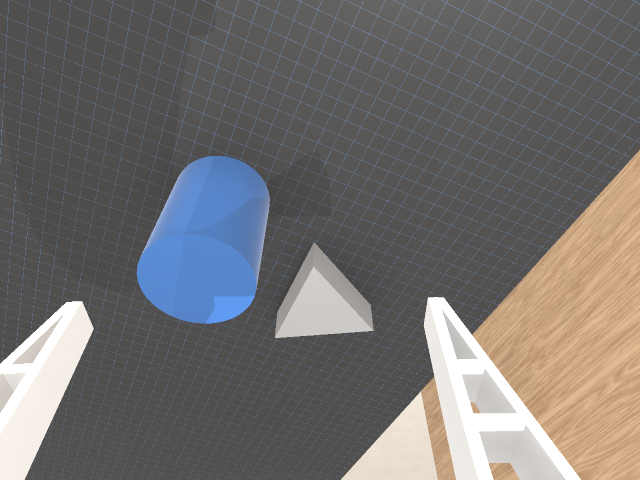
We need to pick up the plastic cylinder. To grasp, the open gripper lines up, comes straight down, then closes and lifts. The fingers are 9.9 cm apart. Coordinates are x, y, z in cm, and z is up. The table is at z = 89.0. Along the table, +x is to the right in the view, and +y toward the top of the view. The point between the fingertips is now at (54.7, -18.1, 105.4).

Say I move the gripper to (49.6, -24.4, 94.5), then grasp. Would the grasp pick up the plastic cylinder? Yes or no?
Yes

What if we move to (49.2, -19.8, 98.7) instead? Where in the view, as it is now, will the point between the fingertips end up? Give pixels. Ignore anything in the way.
(145, 229)

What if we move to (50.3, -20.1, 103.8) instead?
(137, 319)
